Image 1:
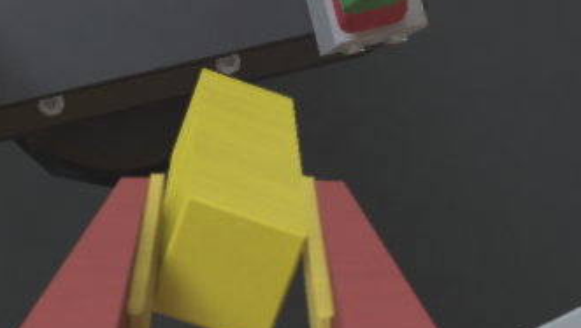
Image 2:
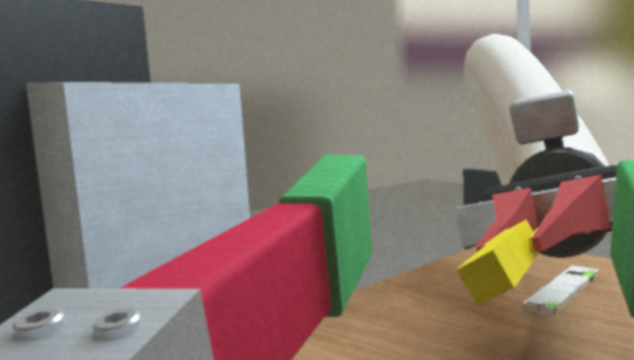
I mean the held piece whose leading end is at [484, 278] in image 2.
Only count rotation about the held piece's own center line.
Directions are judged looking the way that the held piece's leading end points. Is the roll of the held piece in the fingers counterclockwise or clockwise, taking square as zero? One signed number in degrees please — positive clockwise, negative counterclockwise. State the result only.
+19
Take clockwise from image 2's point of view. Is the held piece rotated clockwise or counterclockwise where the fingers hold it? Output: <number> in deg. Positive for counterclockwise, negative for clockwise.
+19
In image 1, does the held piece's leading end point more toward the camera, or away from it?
Away
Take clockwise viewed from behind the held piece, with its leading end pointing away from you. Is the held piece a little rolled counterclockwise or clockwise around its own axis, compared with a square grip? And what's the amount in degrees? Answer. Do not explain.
19° clockwise
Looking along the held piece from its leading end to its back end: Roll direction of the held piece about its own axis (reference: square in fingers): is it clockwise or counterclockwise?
Counterclockwise
